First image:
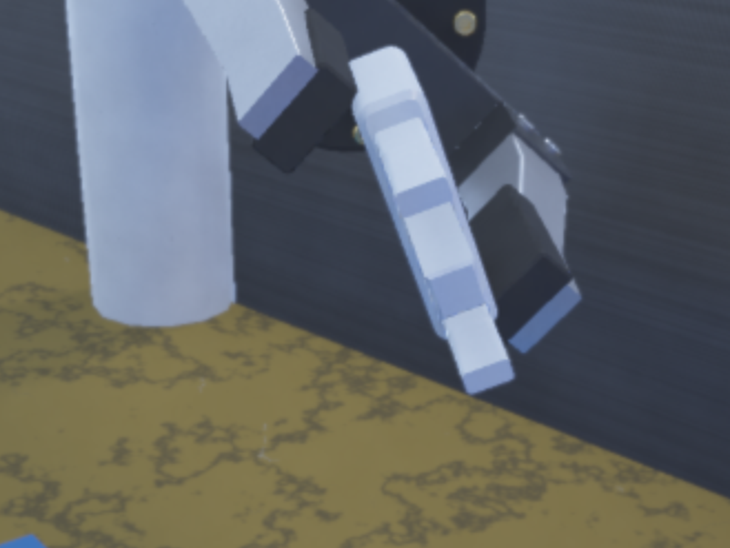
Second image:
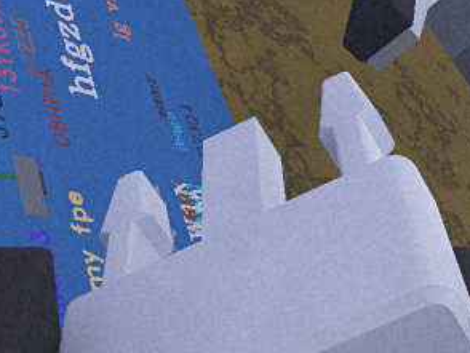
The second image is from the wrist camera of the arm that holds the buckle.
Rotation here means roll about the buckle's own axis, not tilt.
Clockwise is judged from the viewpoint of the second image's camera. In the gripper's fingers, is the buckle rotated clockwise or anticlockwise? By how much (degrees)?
Anticlockwise, 28 degrees

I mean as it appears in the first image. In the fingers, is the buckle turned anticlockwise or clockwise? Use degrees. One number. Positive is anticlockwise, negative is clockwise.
-28

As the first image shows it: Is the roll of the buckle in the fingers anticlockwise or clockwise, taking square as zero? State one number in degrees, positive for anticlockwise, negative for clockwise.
-28

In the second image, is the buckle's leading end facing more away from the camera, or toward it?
Away

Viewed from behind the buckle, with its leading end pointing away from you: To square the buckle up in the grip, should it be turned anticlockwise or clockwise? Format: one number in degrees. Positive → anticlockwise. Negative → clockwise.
-28
